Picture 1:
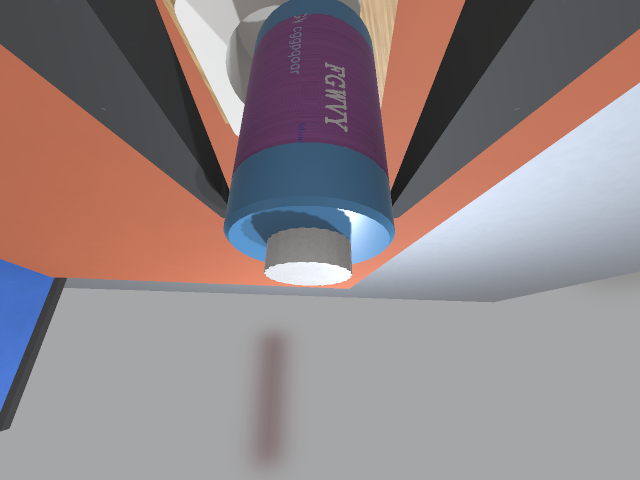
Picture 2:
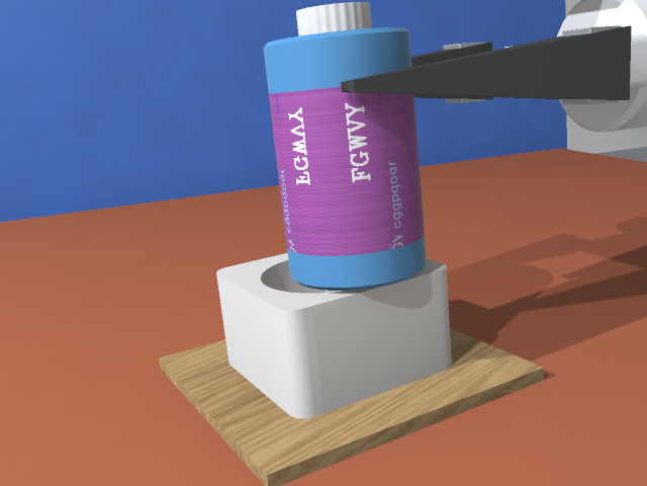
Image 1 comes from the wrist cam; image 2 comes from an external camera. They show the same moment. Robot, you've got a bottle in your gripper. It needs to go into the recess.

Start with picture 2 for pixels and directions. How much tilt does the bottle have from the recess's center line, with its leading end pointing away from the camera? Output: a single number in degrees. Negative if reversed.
-1
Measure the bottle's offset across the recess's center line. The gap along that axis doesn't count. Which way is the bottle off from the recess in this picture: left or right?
right
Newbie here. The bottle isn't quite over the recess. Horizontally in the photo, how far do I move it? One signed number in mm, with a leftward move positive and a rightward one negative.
+13.0 mm
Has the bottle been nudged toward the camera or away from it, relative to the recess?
Toward it
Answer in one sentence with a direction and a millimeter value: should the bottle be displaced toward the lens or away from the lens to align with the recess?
It should be displaced 10.9 mm away from the lens.
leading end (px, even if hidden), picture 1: (313, 65)
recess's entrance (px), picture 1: (287, 77)
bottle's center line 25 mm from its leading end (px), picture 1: (312, 96)
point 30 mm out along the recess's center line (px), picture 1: (285, 114)
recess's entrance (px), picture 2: (331, 270)
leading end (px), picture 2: (358, 271)
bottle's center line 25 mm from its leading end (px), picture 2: (353, 219)
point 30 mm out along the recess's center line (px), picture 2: (325, 210)
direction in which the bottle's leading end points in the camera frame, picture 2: [0.10, 0.97, 0.22]
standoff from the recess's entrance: 1.4 mm
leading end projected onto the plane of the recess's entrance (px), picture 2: (358, 273)
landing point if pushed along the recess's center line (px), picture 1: (313, 63)
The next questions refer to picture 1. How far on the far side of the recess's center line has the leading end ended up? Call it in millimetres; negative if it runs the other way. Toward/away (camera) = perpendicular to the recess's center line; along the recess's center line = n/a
-8.6
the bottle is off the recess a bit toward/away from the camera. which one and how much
toward, 8.6 mm
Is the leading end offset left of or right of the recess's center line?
right
